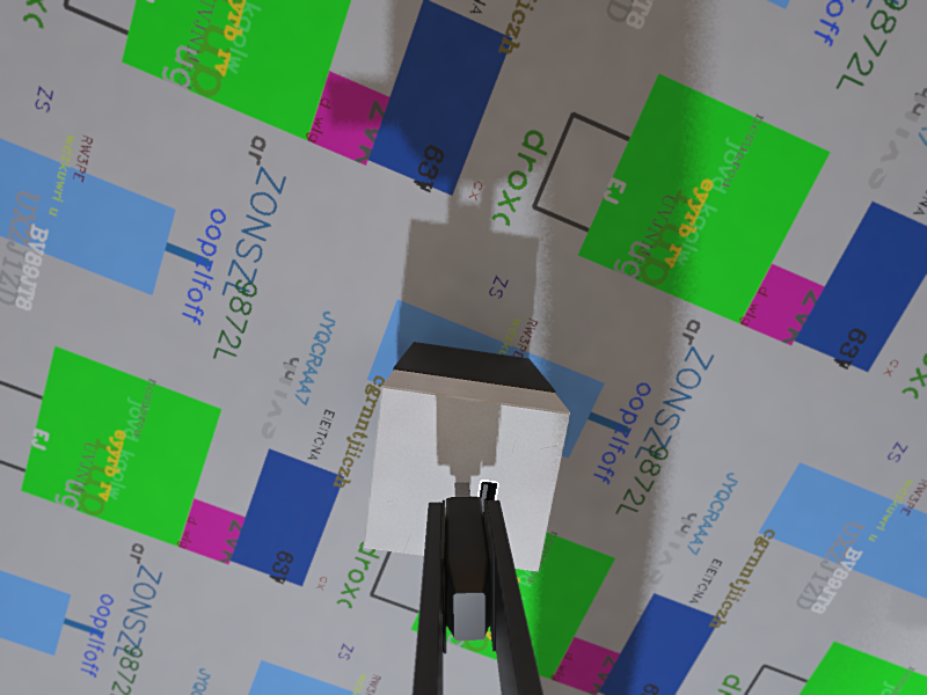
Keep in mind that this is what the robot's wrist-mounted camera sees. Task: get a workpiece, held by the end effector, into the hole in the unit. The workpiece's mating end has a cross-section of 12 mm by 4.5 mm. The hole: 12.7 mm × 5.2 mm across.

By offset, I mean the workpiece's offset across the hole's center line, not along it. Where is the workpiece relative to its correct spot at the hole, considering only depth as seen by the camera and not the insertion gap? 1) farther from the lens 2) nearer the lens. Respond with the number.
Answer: 2
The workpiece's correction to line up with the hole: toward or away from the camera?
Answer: Away
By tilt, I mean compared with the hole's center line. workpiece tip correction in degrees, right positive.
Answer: 2
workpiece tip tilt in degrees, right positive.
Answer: -2
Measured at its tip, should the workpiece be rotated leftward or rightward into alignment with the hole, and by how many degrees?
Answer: Rightward, 2°
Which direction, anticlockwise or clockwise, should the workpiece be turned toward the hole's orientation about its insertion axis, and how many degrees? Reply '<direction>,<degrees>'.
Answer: clockwise,9
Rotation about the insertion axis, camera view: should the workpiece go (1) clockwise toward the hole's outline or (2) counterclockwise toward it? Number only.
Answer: 1
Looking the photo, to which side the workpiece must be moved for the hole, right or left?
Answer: Right
